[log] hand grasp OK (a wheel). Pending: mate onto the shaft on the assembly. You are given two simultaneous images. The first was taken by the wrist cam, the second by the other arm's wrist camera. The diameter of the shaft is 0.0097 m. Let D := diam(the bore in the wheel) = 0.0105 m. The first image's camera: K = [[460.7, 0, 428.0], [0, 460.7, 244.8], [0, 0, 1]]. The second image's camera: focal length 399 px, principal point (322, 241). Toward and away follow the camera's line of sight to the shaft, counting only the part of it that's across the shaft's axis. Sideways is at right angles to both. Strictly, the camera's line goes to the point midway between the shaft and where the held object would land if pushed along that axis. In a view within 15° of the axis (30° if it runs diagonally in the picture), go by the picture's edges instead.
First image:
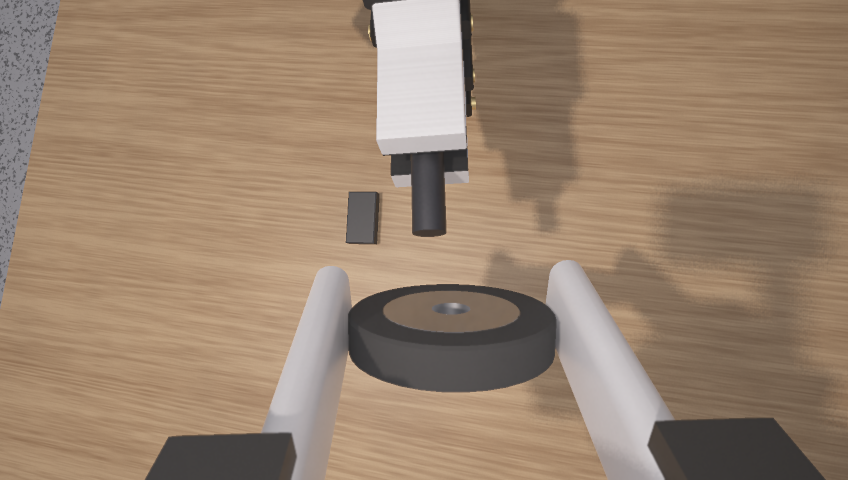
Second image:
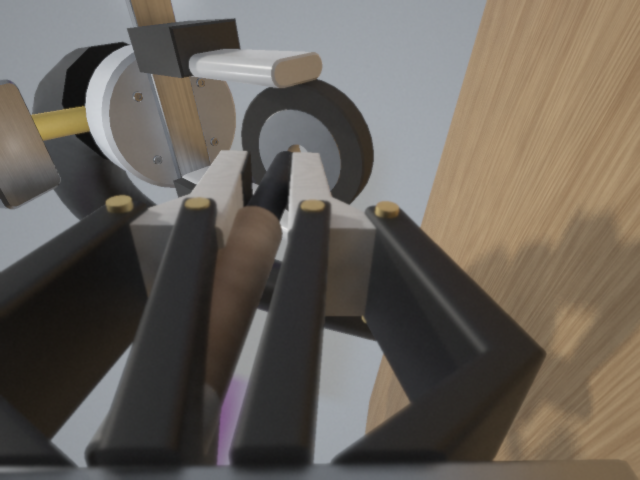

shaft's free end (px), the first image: (429, 233)
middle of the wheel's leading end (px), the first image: (450, 308)
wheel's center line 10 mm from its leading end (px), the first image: (450, 343)
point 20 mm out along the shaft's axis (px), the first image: (431, 304)
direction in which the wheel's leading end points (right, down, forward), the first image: [0.00, -0.99, -0.16]
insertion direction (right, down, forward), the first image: [-0.03, -0.98, 0.20]
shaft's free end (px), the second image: (287, 164)
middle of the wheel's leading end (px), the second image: (298, 157)
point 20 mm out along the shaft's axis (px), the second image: (296, 145)
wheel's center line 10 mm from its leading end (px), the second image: (310, 148)
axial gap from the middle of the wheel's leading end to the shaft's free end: 21.2 mm
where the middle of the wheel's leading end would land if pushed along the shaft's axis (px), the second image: (288, 178)
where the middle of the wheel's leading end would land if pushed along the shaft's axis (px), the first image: (448, 232)
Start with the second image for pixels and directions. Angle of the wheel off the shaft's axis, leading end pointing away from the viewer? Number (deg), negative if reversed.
11.9
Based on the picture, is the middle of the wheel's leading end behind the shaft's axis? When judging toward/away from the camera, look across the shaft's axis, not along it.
yes
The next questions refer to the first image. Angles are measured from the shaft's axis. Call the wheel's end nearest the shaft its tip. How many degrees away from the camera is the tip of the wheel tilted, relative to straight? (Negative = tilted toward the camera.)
-20.9°
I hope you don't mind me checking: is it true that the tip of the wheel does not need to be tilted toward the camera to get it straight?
Yes
